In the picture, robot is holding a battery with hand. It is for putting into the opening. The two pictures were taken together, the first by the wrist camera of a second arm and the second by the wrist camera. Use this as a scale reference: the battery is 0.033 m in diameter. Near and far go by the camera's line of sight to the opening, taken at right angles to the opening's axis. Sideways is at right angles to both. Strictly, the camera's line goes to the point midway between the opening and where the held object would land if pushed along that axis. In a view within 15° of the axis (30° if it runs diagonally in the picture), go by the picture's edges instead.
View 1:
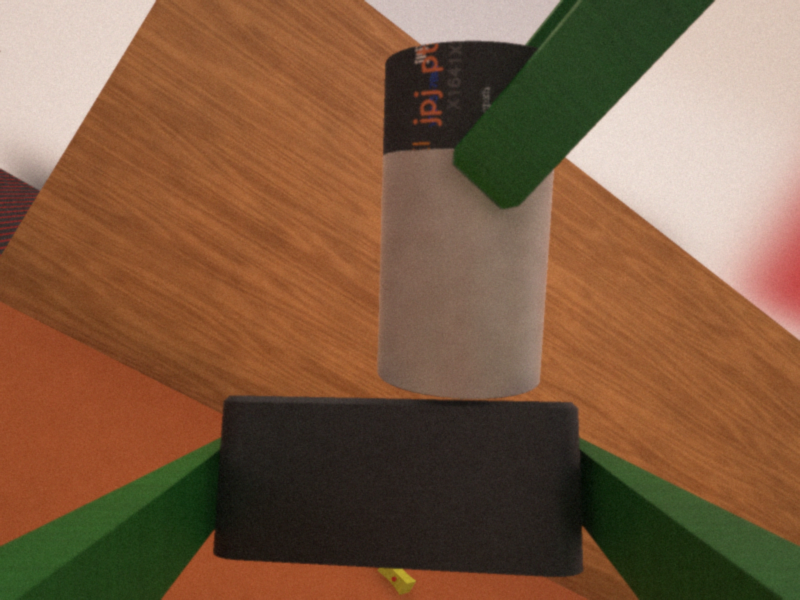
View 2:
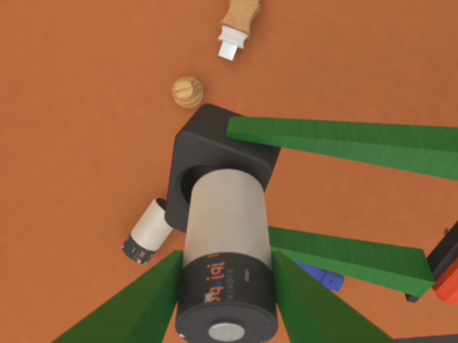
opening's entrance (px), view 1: (413, 398)
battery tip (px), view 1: (457, 375)
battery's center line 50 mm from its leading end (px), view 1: (468, 124)
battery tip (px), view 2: (227, 196)
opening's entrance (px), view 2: (210, 197)
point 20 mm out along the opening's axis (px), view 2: (194, 225)
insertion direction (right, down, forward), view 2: [0.31, -0.59, 0.75]
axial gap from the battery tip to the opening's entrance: 4.9 mm
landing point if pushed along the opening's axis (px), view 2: (231, 189)
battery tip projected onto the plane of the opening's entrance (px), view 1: (457, 399)

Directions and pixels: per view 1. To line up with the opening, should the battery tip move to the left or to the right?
left

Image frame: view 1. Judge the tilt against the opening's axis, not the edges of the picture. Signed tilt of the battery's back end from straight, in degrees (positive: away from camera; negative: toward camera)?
-18°

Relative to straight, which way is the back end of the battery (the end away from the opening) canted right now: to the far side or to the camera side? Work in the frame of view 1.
Camera side

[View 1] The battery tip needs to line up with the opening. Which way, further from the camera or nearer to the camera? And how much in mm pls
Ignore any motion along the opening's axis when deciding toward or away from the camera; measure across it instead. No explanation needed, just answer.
further, 9.1 mm

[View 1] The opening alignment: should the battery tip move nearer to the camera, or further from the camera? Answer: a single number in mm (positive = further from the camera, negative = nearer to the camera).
9.1
